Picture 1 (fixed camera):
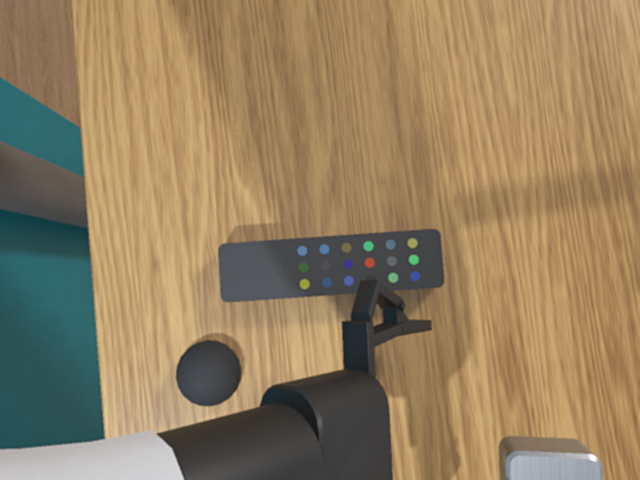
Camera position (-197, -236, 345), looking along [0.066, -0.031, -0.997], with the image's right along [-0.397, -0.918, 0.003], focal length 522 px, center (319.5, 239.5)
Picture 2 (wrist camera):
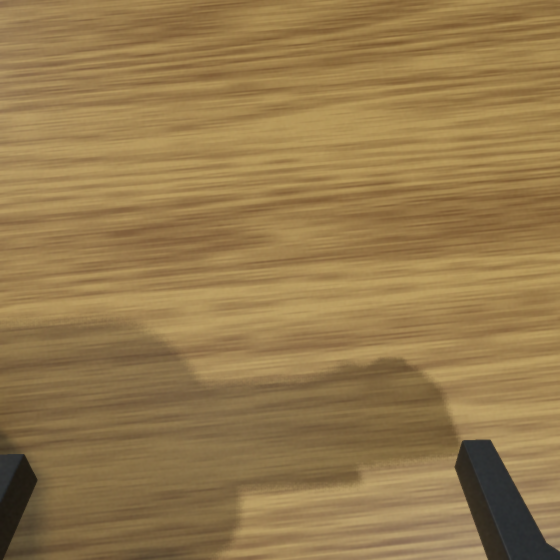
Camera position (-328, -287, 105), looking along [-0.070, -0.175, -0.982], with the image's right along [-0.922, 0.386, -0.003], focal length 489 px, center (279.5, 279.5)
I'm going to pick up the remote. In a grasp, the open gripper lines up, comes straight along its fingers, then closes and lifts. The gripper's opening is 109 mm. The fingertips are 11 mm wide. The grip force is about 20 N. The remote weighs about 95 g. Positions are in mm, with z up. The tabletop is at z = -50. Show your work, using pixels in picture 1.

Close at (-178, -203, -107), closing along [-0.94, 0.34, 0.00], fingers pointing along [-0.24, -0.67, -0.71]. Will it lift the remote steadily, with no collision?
Open fingertips: (271, 210) and (278, 336)
Their height above the table: -57 mm
Way in: a finger hits the dome at (182, 363).
Answer: No
